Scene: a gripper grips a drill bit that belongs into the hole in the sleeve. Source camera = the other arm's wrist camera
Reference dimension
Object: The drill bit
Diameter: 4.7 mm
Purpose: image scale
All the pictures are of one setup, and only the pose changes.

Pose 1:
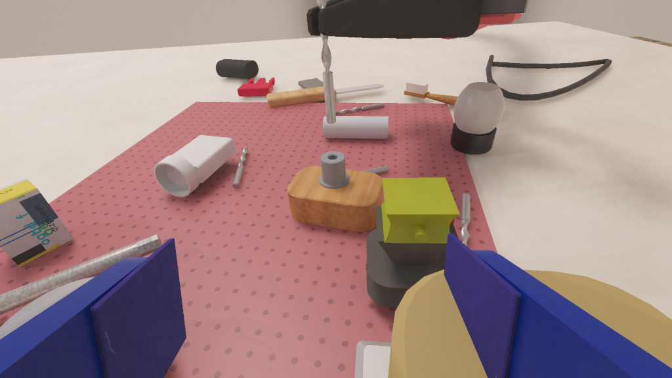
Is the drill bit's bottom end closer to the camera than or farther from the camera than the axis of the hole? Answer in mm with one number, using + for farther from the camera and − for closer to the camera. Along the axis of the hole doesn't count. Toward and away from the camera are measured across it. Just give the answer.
-4.6

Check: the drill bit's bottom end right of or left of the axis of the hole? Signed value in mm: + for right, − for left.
0.5

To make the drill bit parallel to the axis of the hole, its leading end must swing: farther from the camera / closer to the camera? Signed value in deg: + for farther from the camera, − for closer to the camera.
4

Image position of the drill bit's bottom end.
(331, 122)

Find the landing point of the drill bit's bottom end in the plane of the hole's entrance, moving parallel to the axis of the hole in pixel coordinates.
(334, 160)

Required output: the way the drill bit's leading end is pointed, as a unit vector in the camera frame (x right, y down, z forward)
[0.07, 0.85, 0.52]

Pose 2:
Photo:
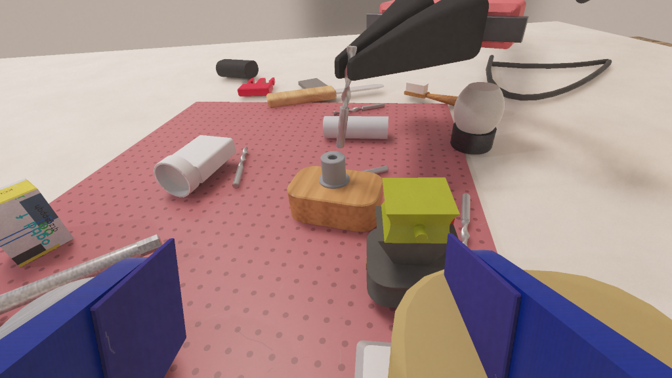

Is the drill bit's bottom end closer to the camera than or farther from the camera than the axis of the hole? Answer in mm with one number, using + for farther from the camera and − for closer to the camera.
5.8

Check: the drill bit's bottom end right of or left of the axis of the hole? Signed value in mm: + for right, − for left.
4.4

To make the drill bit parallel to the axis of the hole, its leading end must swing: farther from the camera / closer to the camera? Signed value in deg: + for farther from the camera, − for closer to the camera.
-6

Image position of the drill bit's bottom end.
(340, 146)

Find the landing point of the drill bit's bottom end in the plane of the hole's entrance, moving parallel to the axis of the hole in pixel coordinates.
(340, 151)

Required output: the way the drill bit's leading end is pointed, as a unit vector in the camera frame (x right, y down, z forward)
[-0.09, 0.75, 0.66]

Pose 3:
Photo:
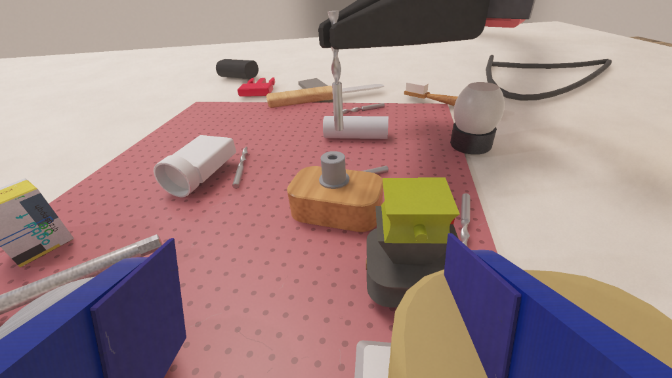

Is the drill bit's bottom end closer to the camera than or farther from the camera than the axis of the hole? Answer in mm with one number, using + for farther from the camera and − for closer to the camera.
-1.7

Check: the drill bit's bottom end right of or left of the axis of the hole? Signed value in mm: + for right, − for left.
4.3

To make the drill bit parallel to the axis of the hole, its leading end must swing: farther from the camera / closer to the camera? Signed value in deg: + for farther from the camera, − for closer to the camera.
0

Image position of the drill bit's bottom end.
(339, 129)

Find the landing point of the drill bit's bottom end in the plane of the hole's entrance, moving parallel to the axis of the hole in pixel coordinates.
(340, 157)

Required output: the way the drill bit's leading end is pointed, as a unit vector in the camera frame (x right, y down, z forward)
[0.05, 0.81, 0.58]

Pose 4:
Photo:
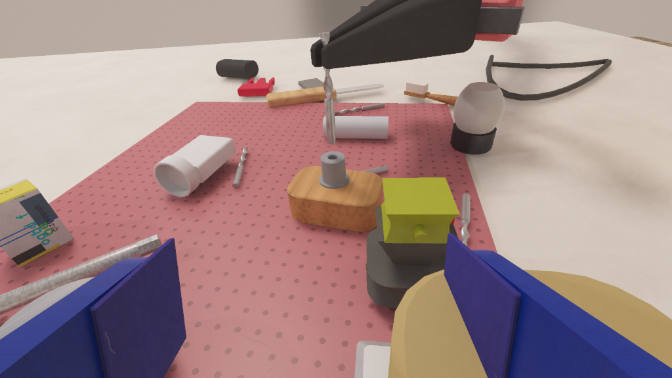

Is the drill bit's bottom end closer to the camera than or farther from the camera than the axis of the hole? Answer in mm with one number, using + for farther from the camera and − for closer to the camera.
0.0

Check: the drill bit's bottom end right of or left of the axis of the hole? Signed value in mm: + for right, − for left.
0.0

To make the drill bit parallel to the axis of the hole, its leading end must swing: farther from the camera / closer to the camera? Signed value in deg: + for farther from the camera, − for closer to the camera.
0

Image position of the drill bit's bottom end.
(331, 143)

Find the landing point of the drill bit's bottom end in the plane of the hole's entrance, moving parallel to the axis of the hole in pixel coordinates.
(332, 156)

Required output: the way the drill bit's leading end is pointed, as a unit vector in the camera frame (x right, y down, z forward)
[0.05, 0.81, 0.58]

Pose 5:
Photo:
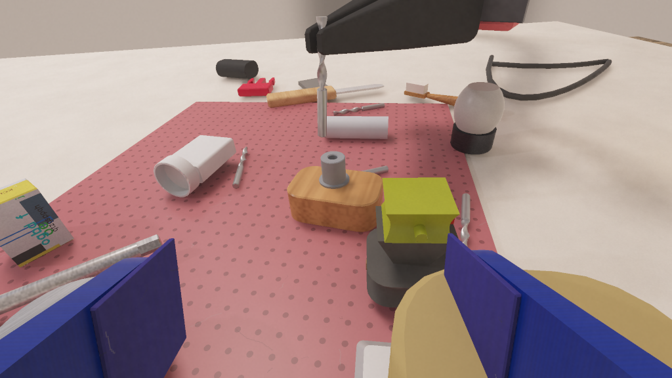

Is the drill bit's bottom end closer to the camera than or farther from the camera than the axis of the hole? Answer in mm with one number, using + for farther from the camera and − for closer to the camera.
-5.2

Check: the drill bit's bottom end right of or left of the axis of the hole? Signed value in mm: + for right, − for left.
-4.8

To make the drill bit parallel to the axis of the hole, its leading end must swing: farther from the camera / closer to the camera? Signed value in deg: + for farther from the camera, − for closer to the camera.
-1

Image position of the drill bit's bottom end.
(322, 135)

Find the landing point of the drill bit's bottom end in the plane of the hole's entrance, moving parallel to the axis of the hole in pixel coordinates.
(324, 162)

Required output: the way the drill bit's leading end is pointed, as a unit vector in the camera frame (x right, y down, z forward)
[-0.02, 0.81, 0.59]

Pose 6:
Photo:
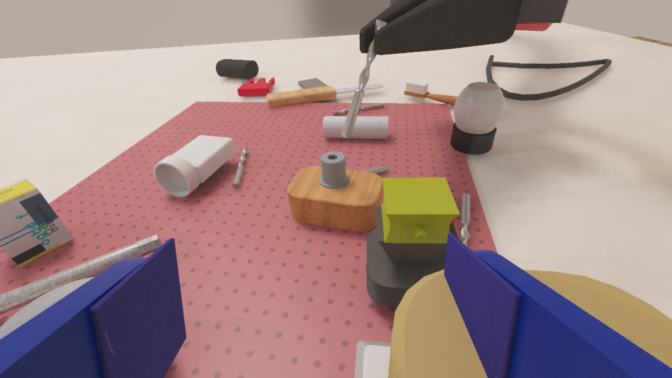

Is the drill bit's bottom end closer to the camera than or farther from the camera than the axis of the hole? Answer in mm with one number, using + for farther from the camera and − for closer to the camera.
-7.5

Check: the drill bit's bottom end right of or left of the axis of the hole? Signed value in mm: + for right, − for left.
7.2

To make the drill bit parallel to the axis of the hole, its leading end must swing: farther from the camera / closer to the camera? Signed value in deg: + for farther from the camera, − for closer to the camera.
4

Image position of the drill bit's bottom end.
(345, 136)

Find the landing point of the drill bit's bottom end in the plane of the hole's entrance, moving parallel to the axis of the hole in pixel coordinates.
(346, 162)

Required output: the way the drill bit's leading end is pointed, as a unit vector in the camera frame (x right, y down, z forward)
[-0.27, 0.83, 0.49]

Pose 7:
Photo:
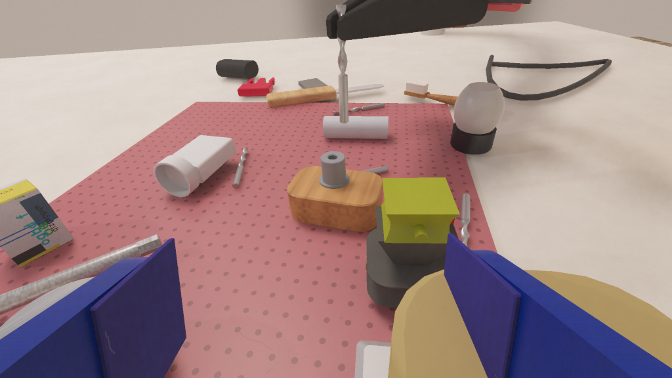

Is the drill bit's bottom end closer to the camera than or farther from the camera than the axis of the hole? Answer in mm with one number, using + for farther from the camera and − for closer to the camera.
4.4

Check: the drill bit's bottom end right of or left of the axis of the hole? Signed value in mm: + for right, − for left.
7.1

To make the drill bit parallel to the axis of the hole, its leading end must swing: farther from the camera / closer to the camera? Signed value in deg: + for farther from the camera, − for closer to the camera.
4

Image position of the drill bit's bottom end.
(344, 122)

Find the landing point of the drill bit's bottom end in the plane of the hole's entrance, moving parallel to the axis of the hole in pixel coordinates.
(345, 152)

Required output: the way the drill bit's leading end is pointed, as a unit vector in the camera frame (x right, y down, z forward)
[0.04, 0.85, 0.52]

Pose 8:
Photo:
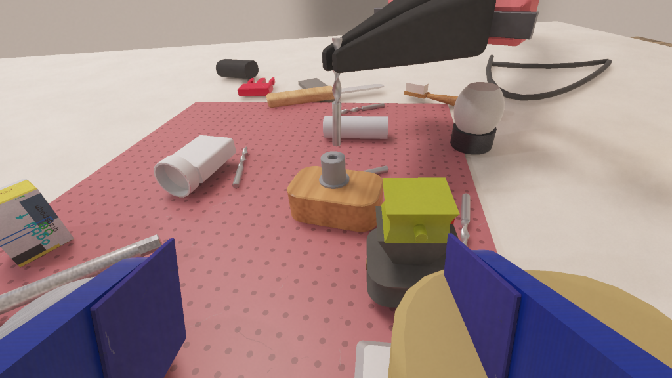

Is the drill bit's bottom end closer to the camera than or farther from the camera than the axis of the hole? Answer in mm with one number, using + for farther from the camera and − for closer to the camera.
2.6

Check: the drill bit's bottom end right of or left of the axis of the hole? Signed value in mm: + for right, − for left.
2.5

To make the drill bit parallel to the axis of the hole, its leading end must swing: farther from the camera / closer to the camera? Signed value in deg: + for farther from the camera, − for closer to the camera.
-1

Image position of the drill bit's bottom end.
(336, 144)

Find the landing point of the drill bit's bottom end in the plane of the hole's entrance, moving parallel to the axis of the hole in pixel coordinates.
(337, 154)

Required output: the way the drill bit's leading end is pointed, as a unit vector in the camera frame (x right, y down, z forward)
[0.00, 0.81, 0.59]
